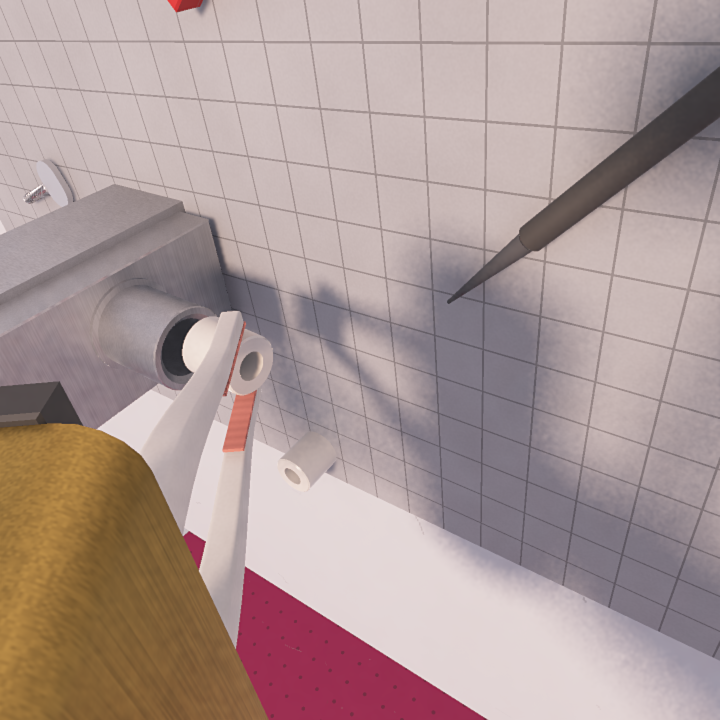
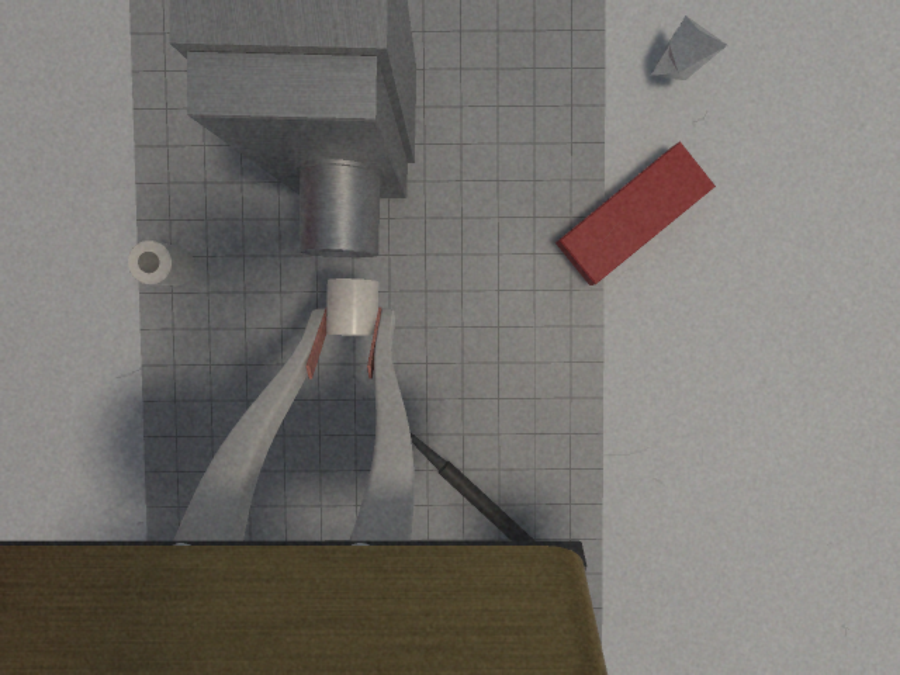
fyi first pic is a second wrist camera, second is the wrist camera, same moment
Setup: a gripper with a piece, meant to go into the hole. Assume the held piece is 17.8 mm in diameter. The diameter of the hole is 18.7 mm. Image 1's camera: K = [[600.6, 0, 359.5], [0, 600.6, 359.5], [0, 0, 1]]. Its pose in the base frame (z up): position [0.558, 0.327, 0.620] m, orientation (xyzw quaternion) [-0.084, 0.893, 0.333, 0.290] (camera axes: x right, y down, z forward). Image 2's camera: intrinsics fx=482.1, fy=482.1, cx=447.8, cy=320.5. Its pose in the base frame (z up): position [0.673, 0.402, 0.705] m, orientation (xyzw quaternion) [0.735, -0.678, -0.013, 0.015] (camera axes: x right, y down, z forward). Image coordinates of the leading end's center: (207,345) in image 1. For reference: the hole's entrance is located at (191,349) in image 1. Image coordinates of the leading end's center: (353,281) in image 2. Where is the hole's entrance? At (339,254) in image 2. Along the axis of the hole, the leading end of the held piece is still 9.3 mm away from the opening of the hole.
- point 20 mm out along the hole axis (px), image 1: (237,369)
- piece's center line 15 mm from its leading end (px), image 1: (242,361)
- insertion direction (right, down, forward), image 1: [-0.81, -0.30, 0.50]
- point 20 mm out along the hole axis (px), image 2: (338,311)
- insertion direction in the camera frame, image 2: [0.02, -1.00, -0.04]
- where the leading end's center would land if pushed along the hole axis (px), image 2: (353,254)
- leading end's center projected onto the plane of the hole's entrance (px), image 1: (186,336)
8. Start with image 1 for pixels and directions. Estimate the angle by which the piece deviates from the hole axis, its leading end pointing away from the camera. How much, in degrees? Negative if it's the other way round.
2
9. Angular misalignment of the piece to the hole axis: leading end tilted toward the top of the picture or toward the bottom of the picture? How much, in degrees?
up, 2 degrees
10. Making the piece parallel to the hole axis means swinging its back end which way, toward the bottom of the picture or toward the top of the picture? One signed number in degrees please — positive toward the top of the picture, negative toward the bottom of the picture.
2
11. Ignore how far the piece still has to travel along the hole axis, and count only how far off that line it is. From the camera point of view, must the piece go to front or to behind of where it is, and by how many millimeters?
To behind, 4.1 mm
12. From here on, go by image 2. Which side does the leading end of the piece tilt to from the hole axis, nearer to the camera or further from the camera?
further
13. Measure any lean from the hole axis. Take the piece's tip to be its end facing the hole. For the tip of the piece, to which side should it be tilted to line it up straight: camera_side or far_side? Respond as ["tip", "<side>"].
["tip", "camera_side"]
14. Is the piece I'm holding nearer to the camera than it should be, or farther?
It's nearer than it should be.
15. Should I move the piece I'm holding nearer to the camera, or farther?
I should move it farther.
